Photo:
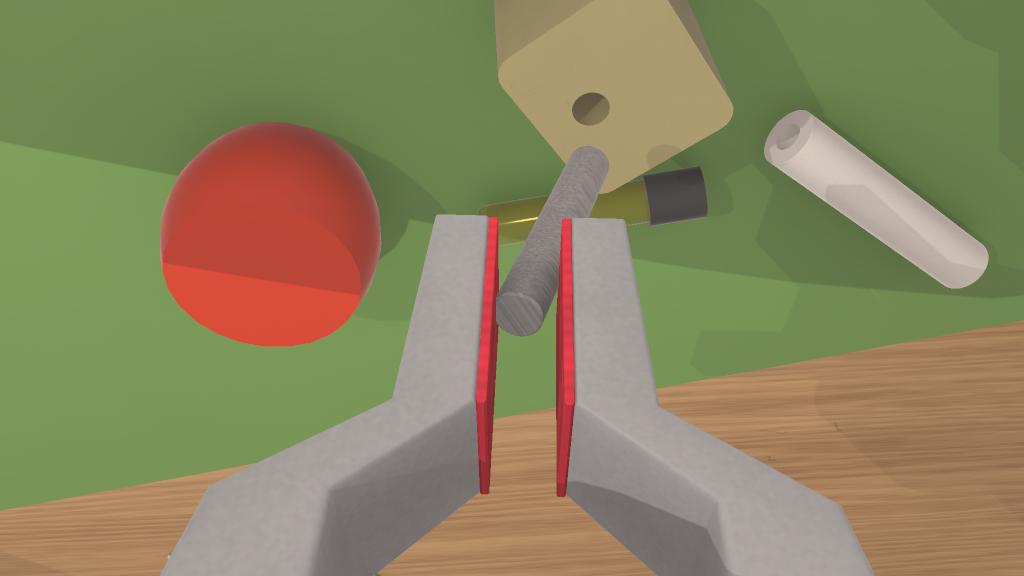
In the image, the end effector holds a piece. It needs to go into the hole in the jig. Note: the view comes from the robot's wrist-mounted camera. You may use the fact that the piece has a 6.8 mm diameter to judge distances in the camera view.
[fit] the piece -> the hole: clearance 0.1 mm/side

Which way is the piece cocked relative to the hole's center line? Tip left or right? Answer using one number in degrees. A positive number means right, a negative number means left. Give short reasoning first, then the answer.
Tip at (589, 163)
30 mm back along its center line: (545, 256)
If it were straight, that would be at (611, 285)
The difference has a component of 59.0 px left
At about 7.12 px/mm, that's 59.0 / 7.12 = 8.3 mm
Its back end leans asin(8.3 / 30) = 16° that way, so its tip points right
So: 16
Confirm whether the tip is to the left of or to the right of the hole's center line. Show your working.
Tip at (589, 163), hole at (590, 109)
Gap along the axis ≈ 21.7 mm
Pushed straight in, it lands at (577, 96)
Its miss has a component of 11.1 px left
Scale that way ≈ 5.4 px/mm
Offset = 11.1 / 5.4 = 2.1 mm
So: Left
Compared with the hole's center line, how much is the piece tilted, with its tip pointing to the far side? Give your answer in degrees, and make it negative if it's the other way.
12
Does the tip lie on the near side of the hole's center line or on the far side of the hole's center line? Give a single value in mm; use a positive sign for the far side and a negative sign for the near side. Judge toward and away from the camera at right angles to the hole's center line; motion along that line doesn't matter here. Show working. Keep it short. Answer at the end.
Tip at (589, 163), hole at (590, 109)
Gap along the axis ≈ 21.7 mm
Pushed straight in, it lands at (577, 96)
Its miss has a component of 15.5 px to the near side
Scale that way ≈ 4.65 px/mm
Offset = 15.5 / 4.65 = 3.3 mm
So: -3.3
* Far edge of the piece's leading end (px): (591, 182)
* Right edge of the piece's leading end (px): (609, 161)
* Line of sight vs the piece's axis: 28 deg
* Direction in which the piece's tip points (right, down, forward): [0.28, -0.54, 0.79]
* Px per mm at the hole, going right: 5.4
